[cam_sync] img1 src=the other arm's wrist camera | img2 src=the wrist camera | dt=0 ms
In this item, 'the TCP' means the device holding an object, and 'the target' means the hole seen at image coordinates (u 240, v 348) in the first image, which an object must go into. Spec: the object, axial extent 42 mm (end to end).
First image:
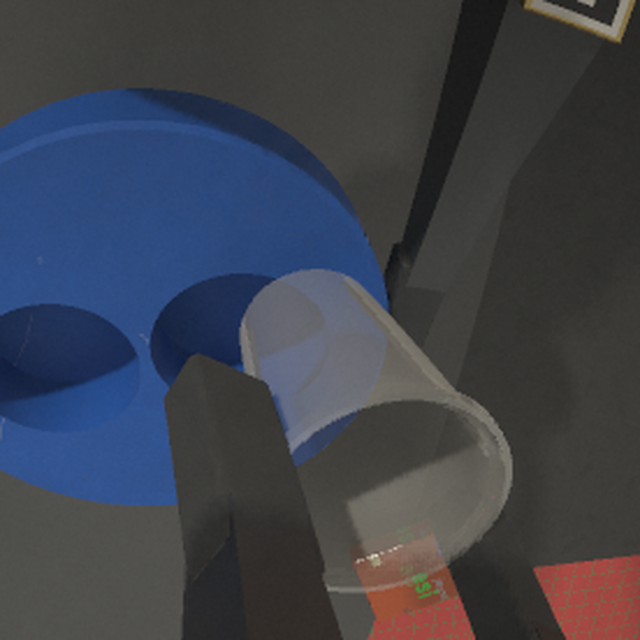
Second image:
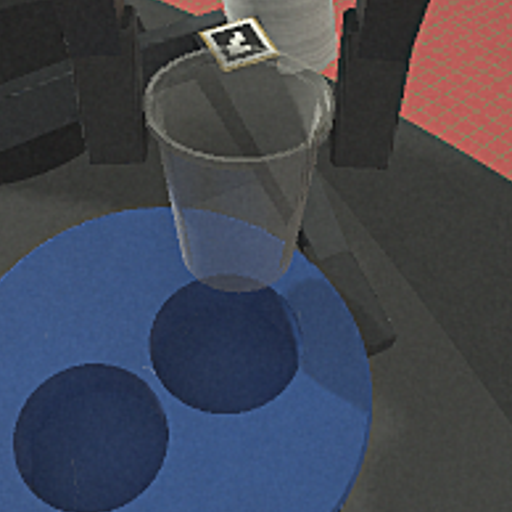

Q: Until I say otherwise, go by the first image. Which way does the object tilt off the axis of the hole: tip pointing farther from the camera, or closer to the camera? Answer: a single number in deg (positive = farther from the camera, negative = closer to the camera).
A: 7
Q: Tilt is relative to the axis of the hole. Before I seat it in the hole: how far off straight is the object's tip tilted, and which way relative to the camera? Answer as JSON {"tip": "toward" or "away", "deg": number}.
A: {"tip": "away", "deg": 7}
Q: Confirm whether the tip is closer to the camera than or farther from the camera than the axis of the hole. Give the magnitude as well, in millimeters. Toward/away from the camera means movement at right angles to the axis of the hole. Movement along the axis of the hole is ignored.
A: 10.9 mm closer
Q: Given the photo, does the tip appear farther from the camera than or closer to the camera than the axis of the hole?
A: closer
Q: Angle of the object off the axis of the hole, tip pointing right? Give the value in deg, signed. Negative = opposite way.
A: -7
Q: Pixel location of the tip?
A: [311, 333]
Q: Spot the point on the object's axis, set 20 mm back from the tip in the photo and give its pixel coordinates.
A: [343, 402]
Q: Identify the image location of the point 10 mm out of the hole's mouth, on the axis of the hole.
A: [244, 382]
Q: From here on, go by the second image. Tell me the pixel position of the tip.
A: [237, 248]
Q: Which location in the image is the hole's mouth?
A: [225, 341]
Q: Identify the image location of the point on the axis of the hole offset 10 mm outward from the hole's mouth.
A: [225, 321]
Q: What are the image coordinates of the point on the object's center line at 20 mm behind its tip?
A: [238, 183]
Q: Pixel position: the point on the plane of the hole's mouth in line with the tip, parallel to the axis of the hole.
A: [237, 276]
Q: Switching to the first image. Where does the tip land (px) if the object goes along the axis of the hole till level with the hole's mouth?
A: [301, 292]
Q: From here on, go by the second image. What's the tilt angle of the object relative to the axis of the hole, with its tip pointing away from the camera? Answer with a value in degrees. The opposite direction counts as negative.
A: -9
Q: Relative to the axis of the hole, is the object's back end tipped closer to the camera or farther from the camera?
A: farther
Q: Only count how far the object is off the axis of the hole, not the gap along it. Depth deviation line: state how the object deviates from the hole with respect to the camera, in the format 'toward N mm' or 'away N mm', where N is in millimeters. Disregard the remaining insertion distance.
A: away 16.6 mm
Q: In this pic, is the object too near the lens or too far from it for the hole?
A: Too far
